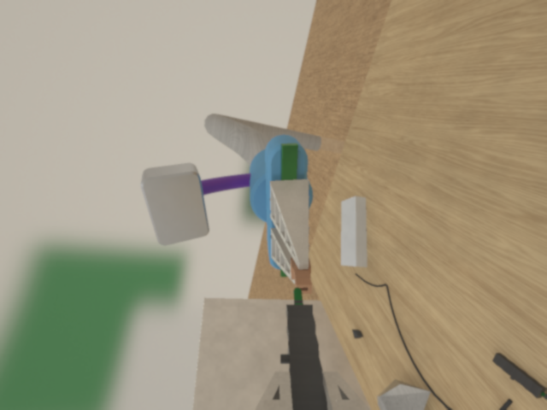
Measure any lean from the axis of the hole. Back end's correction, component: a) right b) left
a

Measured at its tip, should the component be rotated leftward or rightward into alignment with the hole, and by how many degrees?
Leftward, 2°

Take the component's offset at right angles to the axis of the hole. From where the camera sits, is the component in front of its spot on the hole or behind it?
in front

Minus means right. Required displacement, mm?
-3 mm

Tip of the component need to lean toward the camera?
No

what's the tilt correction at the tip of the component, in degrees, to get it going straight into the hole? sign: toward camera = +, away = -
-11°
